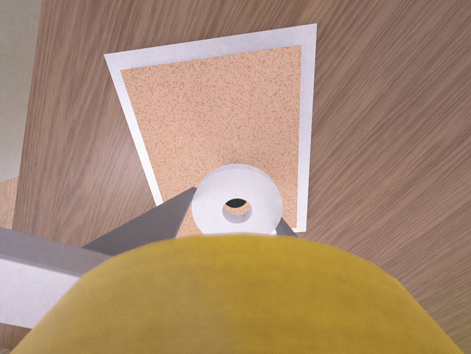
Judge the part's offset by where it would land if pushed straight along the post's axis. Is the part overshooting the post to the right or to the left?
right

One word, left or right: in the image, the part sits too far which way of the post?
right

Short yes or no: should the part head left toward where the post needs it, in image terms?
Yes
